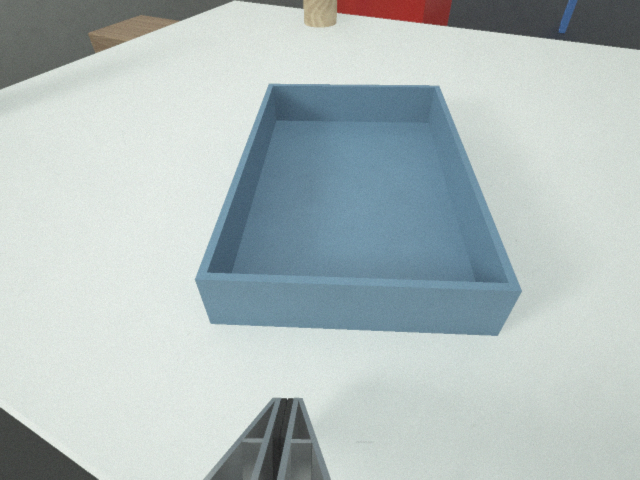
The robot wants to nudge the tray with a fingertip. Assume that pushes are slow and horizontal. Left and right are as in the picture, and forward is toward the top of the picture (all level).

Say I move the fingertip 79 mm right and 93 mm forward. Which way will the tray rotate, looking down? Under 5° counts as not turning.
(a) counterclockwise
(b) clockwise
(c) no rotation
a

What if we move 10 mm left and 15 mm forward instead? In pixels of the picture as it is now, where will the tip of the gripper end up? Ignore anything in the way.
(264, 379)

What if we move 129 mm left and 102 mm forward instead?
(63, 230)
